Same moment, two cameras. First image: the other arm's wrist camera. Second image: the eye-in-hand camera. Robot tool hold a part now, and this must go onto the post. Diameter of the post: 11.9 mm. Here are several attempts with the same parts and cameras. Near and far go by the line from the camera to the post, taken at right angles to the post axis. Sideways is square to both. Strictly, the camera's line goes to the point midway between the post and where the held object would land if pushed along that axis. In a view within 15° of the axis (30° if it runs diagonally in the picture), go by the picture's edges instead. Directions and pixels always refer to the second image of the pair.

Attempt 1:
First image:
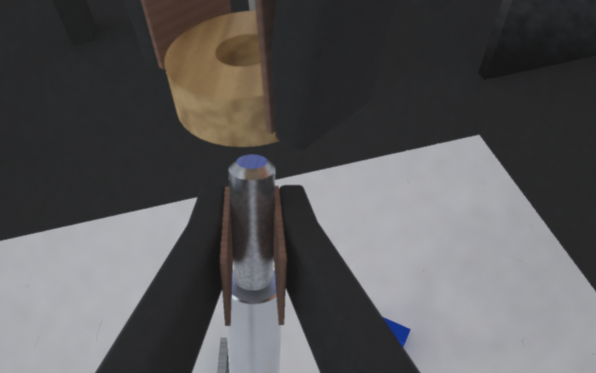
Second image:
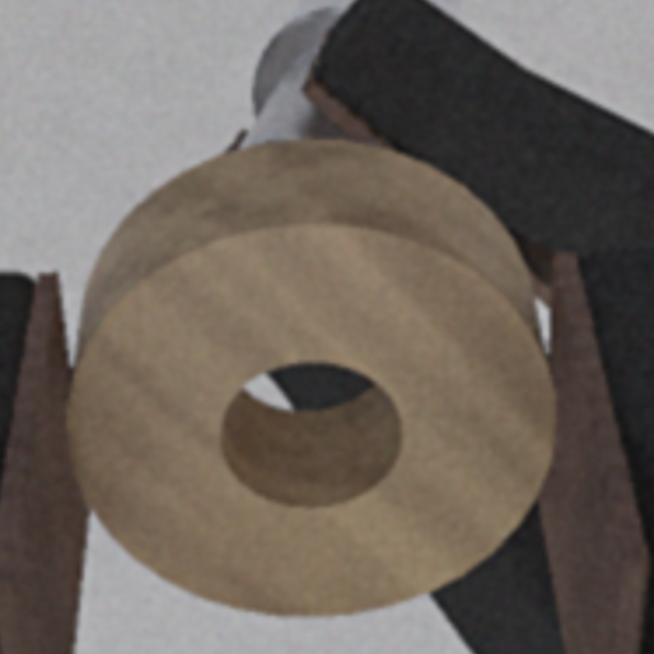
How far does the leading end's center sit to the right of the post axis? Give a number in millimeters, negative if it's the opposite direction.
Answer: 5

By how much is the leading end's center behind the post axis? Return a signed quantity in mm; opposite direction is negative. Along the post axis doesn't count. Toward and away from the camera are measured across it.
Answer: 2
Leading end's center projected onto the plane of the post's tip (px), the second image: [337, 263]
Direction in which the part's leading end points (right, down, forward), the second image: [-0.01, -0.63, 0.78]

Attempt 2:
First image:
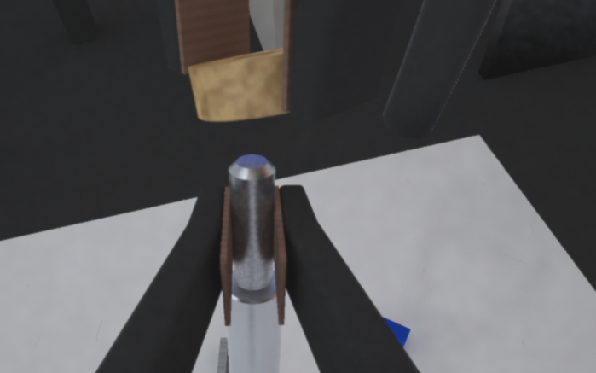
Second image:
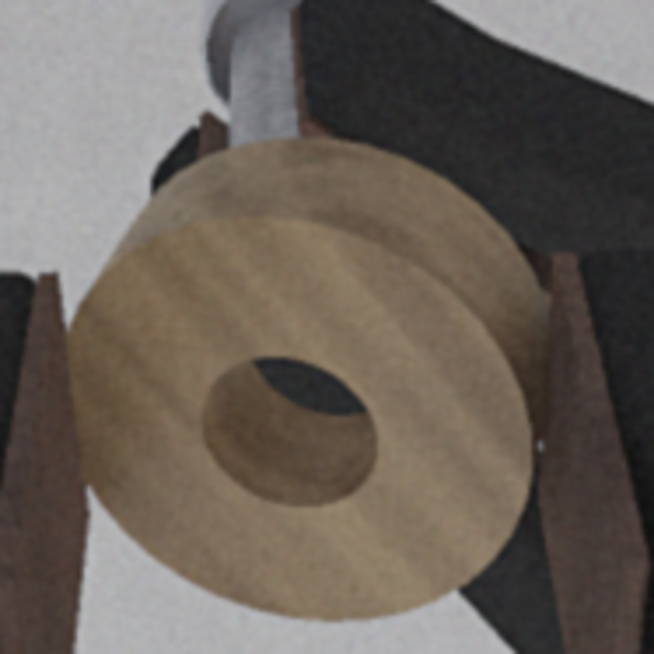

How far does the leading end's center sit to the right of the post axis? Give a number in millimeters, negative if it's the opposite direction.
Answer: 2

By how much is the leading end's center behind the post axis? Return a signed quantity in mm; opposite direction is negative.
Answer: -3
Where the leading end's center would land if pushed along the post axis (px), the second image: [323, 241]
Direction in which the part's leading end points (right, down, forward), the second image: [0.25, -0.60, 0.76]

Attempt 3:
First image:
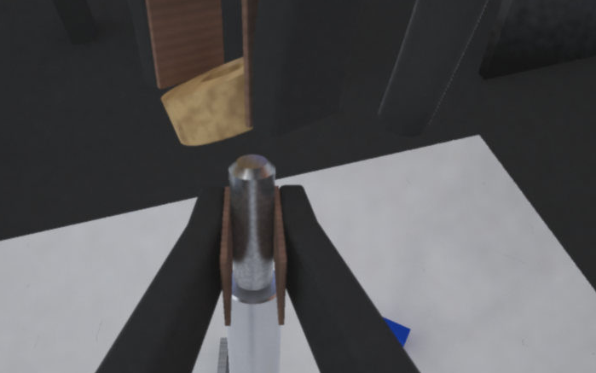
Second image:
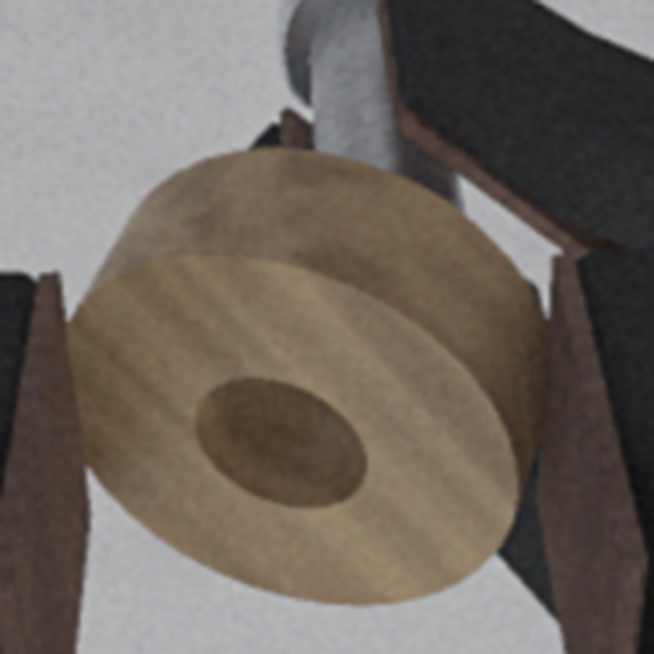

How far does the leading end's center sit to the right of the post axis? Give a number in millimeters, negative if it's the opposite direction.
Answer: -5

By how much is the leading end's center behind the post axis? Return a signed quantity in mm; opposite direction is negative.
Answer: -2
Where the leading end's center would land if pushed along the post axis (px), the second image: [326, 262]
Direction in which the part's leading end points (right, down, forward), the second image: [0.31, -0.72, 0.62]

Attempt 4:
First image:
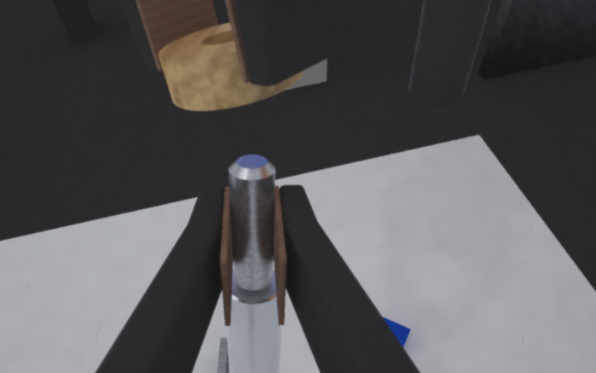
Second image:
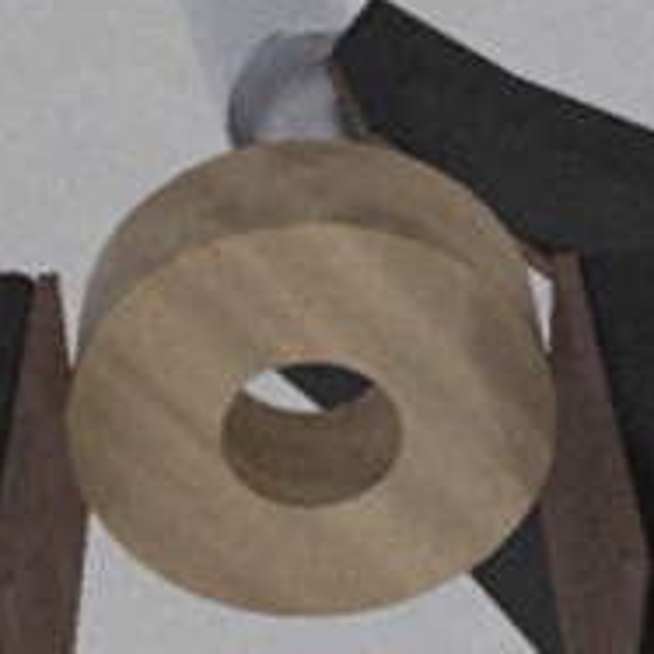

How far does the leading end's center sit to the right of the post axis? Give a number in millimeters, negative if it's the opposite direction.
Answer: -7

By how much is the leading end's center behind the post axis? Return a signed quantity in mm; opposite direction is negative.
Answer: -6
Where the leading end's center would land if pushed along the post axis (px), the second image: [276, 251]
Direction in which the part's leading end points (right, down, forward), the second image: [-0.01, -0.63, 0.78]
